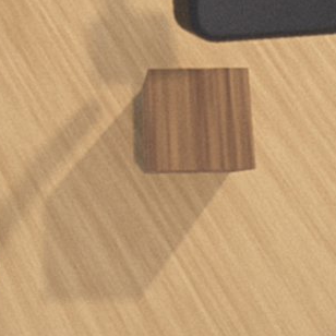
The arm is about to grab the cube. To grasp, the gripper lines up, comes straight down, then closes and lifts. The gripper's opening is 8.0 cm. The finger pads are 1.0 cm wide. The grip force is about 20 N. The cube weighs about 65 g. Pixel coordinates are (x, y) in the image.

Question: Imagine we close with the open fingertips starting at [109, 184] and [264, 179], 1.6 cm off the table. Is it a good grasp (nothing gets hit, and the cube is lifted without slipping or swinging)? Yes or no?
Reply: No
